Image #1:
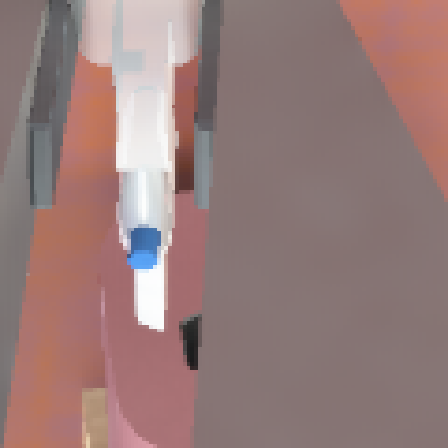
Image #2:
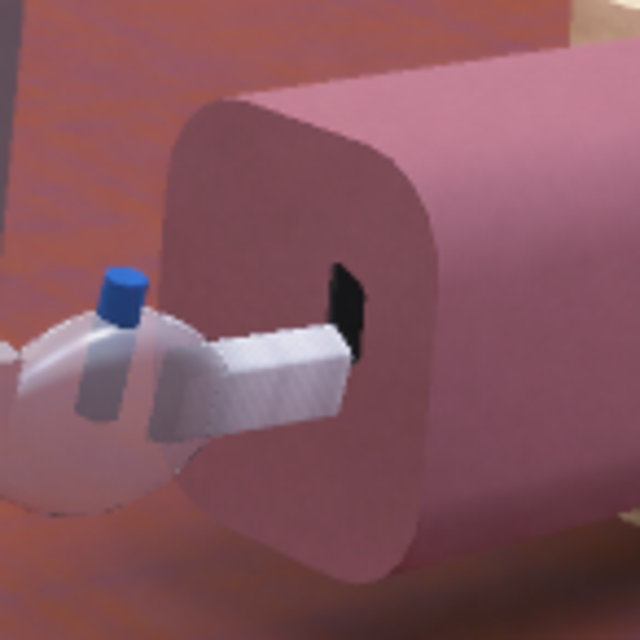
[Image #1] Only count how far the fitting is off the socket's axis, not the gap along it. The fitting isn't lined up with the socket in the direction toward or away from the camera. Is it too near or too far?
Too far
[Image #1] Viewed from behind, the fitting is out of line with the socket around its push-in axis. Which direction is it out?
Clockwise
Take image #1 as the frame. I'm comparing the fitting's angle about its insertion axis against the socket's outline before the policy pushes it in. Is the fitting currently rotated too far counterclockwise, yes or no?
No.
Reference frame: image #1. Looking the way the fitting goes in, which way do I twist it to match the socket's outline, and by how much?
Counterclockwise, 10°
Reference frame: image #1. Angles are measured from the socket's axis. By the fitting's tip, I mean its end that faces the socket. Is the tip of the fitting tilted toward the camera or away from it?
away
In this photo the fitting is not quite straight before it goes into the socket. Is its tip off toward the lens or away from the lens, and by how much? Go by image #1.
Away from the lens, 3°
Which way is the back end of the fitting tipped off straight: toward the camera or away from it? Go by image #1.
The back end is tipped toward the camera.
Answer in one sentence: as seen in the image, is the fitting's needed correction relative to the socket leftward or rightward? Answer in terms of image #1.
Its needed correction is rightward.
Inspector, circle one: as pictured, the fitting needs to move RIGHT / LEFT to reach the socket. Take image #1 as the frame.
Right
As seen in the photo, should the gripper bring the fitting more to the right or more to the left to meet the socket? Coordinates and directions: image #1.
It should bring it more to the right.
